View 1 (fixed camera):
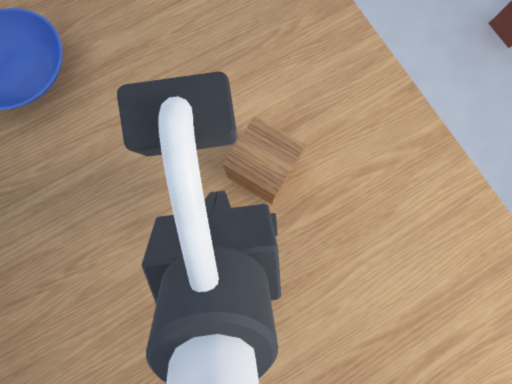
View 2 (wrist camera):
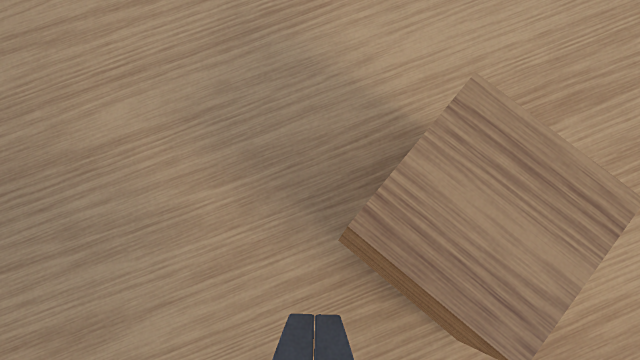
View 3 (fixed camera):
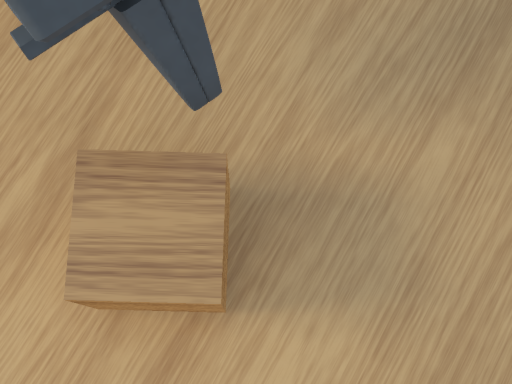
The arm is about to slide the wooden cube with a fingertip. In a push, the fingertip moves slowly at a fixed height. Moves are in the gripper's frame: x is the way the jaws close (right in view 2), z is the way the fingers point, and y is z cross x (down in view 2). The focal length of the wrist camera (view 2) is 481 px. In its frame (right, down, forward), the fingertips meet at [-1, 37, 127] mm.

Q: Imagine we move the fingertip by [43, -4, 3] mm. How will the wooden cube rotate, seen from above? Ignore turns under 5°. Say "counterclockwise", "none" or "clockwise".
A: counterclockwise

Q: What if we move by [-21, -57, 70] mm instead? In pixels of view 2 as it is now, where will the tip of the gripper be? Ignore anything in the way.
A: [259, 31]

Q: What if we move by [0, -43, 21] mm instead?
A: [319, 140]

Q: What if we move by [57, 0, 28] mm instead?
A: [497, 256]

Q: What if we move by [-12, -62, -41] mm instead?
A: [218, 216]

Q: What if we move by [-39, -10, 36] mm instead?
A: [196, 208]

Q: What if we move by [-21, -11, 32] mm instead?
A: [250, 214]
